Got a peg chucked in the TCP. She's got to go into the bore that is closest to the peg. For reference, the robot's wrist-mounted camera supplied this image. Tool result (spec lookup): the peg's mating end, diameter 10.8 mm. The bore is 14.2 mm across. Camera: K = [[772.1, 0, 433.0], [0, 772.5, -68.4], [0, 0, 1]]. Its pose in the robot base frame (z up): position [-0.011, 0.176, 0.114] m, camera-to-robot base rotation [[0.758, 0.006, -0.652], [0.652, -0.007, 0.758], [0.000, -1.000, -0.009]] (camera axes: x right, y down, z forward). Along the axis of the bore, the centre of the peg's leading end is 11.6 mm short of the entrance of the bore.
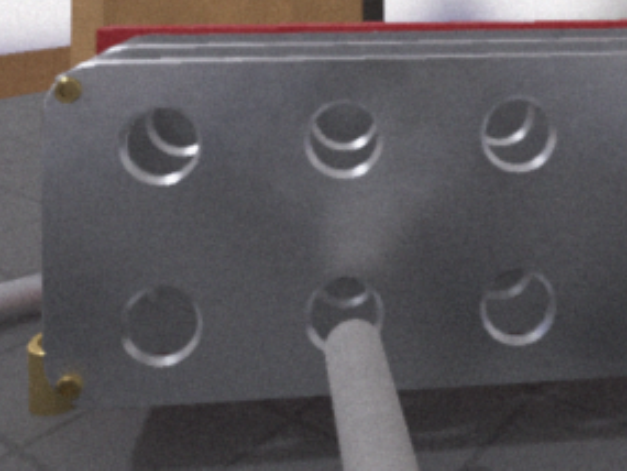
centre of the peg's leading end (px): x=352, y=347
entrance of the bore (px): x=344, y=316
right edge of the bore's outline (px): x=378, y=314
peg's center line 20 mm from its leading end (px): x=367, y=411
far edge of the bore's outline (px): x=344, y=349
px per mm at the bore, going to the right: 4.8
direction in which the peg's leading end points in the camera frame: [-0.23, -0.02, 0.97]
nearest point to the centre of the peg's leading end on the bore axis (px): x=343, y=346
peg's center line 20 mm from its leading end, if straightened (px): x=353, y=412
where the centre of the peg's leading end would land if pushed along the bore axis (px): x=352, y=316
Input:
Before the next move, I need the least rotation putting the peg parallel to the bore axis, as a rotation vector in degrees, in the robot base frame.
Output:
[0, 0, -7]
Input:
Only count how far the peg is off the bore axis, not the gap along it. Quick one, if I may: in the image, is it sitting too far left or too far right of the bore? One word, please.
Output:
right
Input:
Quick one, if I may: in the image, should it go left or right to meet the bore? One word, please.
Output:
left
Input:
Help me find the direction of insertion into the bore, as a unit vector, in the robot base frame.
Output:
[-0.73, 0.68, 0.00]
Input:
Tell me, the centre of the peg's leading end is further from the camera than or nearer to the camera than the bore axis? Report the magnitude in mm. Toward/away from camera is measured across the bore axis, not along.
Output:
0.2 mm further
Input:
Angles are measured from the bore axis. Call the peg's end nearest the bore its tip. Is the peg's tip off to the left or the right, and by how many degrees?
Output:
The left, 7°
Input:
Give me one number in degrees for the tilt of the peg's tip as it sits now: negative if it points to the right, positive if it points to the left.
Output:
+7°
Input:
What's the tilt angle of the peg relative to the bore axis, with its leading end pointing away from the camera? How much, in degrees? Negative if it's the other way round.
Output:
-1
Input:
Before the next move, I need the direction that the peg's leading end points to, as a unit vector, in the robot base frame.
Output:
[-0.81, 0.59, 0.01]
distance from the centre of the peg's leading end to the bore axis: 1.8 mm
